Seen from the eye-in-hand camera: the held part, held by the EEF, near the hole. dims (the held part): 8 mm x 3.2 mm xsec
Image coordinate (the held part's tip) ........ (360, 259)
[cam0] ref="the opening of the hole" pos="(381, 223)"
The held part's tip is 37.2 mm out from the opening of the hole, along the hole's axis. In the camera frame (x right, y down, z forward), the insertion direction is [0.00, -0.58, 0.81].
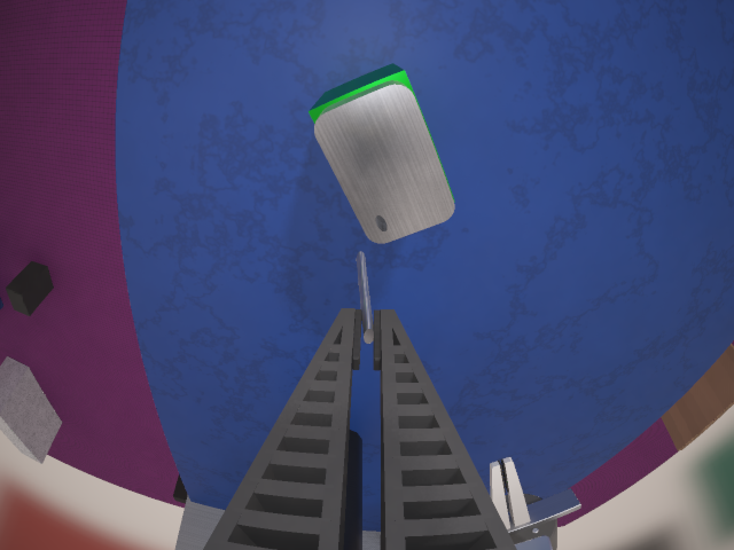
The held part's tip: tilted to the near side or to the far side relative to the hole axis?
near side
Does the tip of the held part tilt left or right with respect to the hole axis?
left
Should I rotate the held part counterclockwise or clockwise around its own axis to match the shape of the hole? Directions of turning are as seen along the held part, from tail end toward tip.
counterclockwise
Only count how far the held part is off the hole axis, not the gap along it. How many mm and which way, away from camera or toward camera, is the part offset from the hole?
5.0 mm toward the camera.
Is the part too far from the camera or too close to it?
Too close to the camera, by 5.0 mm.
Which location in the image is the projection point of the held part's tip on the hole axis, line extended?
(385, 269)
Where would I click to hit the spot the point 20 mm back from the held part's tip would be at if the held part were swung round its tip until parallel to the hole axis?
(360, 293)
